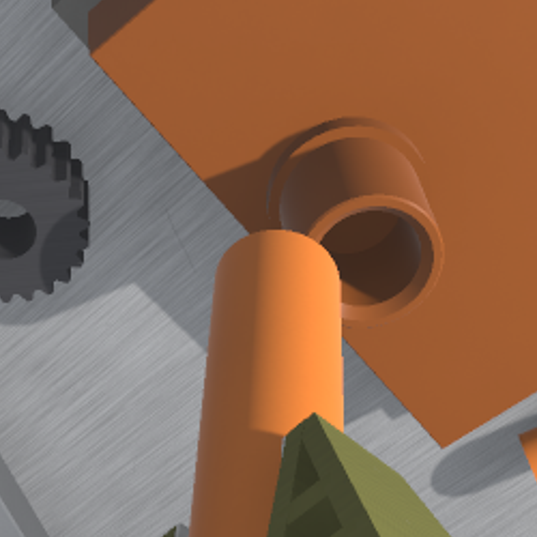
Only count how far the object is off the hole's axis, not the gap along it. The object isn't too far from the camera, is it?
No, it isn't.

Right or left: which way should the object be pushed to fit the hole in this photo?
It should be pushed to the right.

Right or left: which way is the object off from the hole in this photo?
It's off to the left.

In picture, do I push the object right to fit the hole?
Yes

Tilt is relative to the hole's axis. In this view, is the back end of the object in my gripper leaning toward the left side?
Yes

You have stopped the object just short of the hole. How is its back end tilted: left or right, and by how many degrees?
Left, 8°
